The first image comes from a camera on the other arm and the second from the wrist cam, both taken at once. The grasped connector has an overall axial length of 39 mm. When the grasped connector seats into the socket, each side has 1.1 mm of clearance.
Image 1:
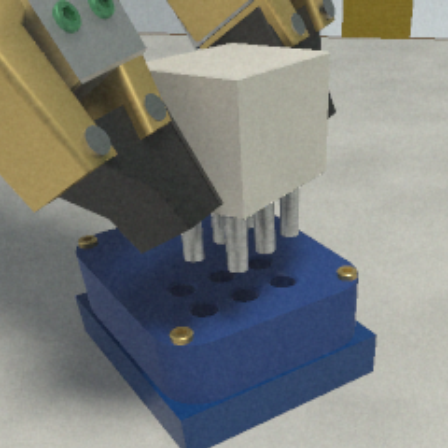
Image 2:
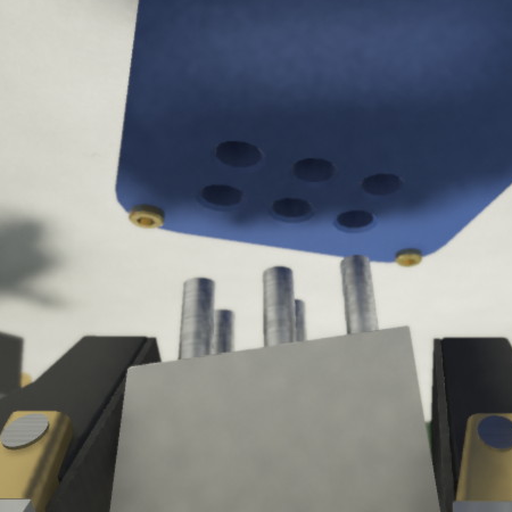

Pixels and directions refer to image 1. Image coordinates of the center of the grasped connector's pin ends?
(243, 245)

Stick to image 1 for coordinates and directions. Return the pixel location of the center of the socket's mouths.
(232, 284)

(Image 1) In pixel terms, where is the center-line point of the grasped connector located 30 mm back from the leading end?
(236, 106)

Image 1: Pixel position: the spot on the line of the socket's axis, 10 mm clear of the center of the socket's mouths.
(229, 248)

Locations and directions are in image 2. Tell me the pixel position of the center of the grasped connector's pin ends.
(285, 289)

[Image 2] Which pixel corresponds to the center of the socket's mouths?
(302, 193)

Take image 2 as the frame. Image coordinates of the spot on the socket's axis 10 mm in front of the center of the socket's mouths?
(300, 245)

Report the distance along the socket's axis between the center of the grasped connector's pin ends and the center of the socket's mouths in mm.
14 mm

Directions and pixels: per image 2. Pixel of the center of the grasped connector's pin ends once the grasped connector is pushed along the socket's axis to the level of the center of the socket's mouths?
(288, 215)

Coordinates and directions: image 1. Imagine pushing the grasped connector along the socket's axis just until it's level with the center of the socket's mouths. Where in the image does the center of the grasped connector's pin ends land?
(247, 296)

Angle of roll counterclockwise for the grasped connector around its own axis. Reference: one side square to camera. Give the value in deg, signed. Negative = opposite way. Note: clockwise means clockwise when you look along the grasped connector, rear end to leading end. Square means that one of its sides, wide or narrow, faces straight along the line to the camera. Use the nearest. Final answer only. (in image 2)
10

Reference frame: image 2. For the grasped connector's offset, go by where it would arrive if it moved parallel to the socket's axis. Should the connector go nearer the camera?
Yes

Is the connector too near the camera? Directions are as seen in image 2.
No

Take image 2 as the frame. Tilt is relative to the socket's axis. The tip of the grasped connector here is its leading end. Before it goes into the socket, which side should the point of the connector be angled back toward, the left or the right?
It should be angled back toward the right.

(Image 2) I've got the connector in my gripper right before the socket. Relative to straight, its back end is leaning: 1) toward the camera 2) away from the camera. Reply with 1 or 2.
1

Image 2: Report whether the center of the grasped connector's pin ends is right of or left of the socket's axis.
left

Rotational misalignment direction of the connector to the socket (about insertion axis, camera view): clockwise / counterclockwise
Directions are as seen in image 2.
counterclockwise

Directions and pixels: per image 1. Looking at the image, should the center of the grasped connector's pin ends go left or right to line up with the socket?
left

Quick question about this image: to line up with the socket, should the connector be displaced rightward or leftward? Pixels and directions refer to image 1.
It should be displaced leftward.
